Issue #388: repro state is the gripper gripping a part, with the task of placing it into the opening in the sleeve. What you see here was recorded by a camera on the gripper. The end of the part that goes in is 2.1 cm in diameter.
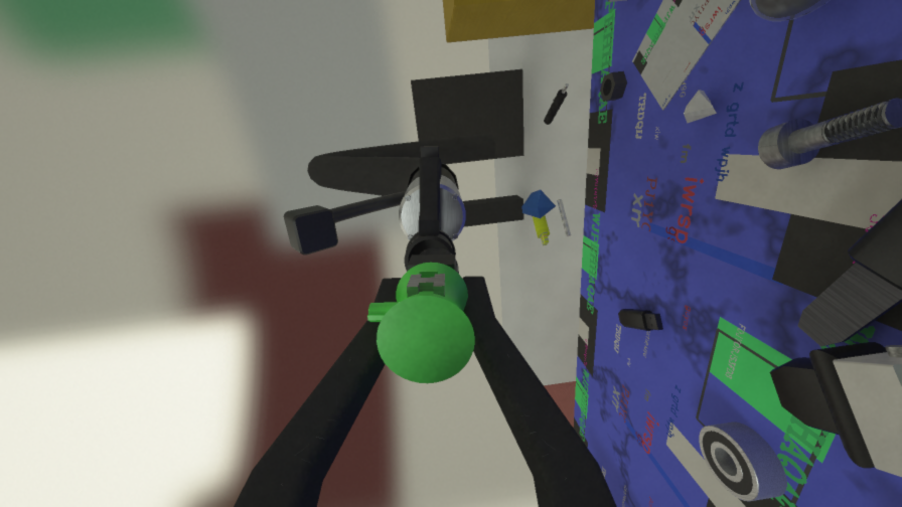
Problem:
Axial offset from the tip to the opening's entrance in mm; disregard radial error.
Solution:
Can't tell exactly when looking along the axis: probably 6 to 23 mm. A side view would help.

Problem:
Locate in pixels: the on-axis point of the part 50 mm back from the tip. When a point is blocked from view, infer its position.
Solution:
(429, 316)

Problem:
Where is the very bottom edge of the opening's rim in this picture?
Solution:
(430, 282)

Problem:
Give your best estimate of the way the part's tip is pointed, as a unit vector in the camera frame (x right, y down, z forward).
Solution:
[0.00, -0.25, 0.97]

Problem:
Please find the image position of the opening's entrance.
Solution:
(429, 261)

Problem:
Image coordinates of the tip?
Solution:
(436, 268)

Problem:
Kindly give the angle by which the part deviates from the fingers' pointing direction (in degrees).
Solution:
27°

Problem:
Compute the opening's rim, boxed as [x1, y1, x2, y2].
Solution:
[408, 239, 451, 282]

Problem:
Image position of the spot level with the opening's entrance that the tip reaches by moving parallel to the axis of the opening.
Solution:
(436, 261)

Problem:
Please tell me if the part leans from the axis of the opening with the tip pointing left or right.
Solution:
right

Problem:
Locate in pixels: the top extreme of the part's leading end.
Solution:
(435, 247)

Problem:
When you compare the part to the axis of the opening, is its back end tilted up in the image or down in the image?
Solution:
down

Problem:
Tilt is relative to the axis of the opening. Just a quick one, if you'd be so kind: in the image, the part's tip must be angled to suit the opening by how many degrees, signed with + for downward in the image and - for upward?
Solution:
+5°
